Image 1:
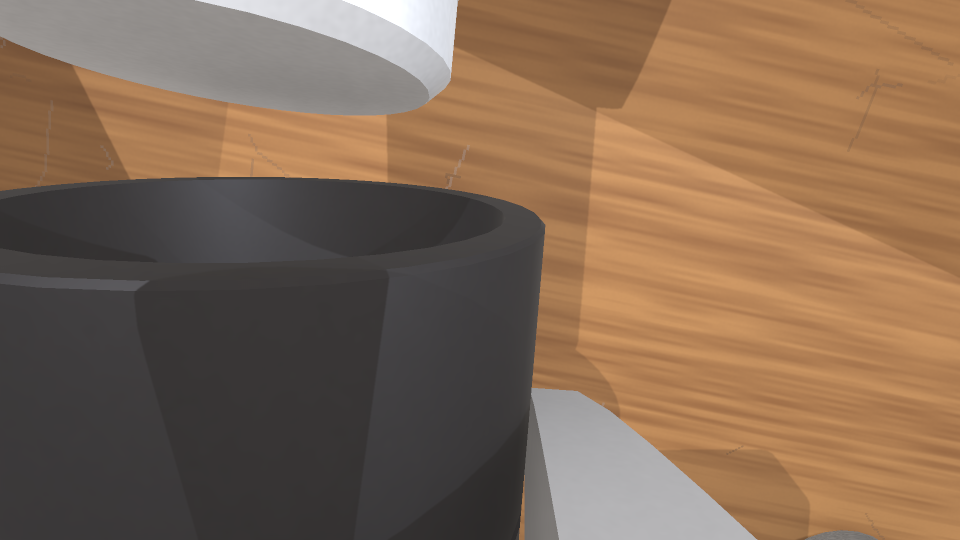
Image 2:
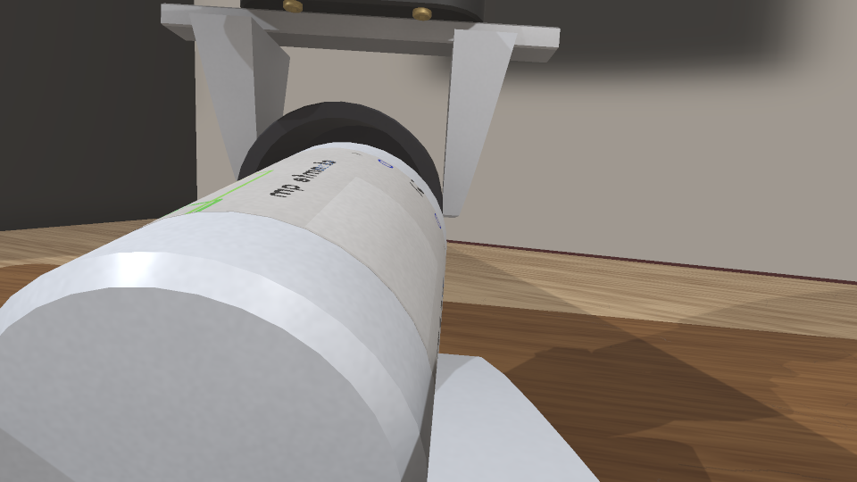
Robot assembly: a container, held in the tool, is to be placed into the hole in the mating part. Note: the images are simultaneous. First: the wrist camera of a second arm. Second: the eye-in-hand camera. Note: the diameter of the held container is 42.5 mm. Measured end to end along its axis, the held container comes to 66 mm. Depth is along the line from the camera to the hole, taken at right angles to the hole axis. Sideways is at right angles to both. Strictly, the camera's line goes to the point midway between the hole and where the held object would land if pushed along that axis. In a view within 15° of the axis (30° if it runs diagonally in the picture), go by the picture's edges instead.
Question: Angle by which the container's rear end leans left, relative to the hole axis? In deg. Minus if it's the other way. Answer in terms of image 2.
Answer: 3
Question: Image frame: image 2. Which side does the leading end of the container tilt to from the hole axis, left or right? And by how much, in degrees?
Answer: 3° right
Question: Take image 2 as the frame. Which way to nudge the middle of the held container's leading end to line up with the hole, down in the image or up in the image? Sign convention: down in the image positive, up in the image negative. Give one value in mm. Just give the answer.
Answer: -5
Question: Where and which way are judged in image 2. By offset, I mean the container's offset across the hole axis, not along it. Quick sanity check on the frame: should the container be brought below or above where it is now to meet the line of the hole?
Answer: Above
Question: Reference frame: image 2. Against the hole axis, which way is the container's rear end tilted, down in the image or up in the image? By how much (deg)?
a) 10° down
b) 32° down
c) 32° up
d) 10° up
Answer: a
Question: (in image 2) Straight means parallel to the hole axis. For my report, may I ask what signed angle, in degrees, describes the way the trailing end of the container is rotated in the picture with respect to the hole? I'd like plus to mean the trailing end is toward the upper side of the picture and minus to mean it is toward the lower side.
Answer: -10°
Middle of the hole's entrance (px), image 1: (274, 204)
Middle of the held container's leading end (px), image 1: (233, 72)
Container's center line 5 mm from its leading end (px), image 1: (236, 19)
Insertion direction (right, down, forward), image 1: [-0.05, 0.97, 0.25]
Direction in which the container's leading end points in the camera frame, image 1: [-0.10, 0.99, 0.08]
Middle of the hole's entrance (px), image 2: (338, 209)
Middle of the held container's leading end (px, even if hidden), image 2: (351, 237)
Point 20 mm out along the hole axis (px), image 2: (317, 220)
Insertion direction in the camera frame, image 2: [0.02, -0.16, 0.99]
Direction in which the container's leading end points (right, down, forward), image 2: [0.07, -0.32, 0.94]
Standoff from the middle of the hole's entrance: 12 mm
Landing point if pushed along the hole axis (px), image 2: (359, 229)
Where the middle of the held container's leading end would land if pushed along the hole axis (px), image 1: (241, 195)
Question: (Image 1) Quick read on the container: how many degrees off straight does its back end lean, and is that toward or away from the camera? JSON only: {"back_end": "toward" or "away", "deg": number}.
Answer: {"back_end": "away", "deg": 8}
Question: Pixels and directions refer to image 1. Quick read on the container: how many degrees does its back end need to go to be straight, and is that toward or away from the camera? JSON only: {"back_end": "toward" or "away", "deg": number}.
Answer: {"back_end": "toward", "deg": 8}
